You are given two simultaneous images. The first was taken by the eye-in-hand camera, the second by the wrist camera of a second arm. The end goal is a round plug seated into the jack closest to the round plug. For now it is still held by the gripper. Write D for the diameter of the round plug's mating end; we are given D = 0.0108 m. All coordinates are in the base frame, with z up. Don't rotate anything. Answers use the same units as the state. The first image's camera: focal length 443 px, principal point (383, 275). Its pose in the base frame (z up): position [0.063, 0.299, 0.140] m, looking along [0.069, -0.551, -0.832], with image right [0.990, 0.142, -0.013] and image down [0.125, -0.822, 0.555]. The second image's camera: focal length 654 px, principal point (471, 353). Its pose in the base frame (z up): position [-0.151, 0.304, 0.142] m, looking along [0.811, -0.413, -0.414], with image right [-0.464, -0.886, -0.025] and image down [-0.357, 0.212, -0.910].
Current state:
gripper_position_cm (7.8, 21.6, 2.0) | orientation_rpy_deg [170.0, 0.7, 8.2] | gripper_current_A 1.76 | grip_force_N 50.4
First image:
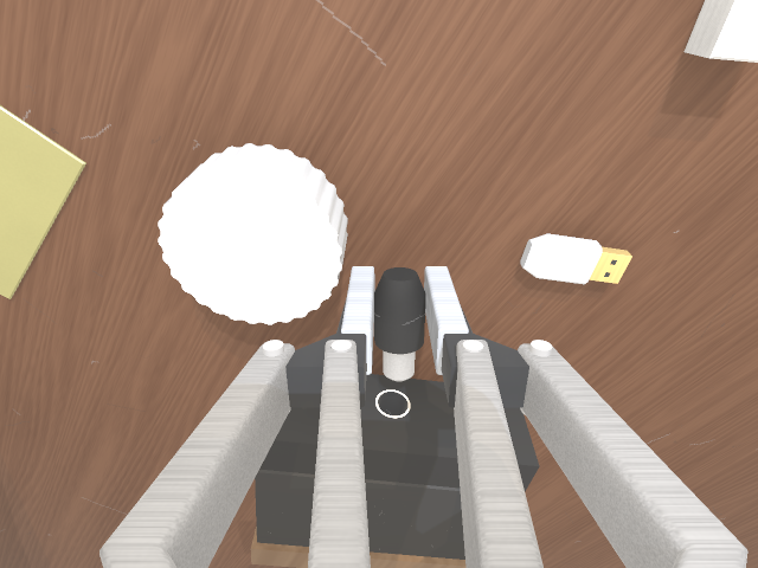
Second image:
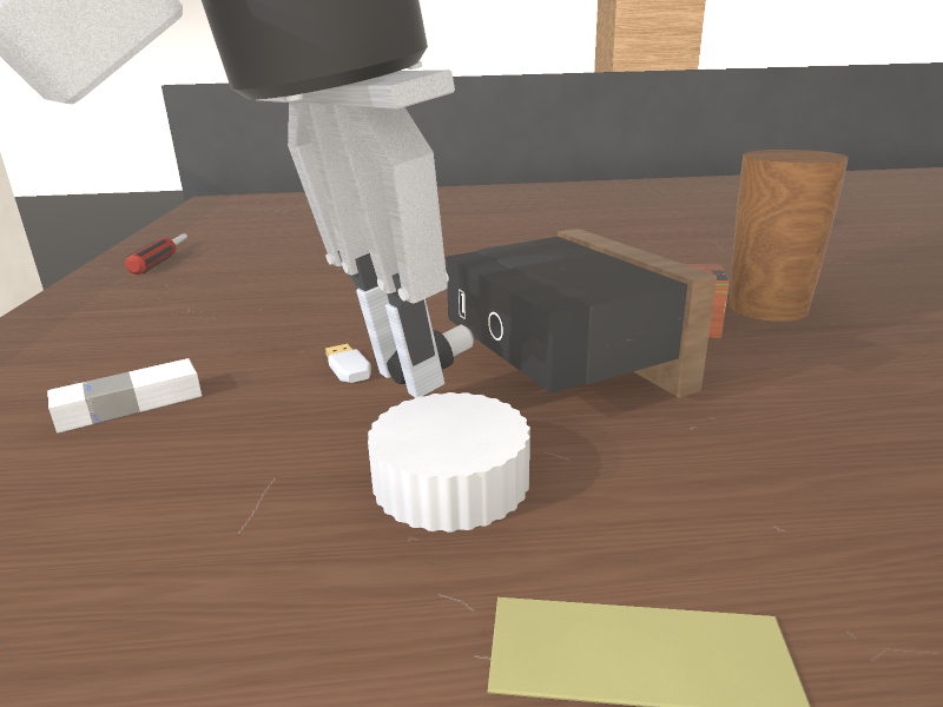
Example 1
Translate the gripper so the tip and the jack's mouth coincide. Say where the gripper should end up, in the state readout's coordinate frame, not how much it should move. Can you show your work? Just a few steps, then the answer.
Now at (7.8, 21.6, 2.0)
Move by (0.0, -1.4, 0.1)
x: 7.8 + 0.0 = 7.8
y: 21.6 - 1.4 = 20.2
z: 2.0 + 0.1 = 2.1
Answer: (7.8, 20.2, 2.1)

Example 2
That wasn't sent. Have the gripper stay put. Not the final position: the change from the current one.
(0.0, 0.0, 0.0)
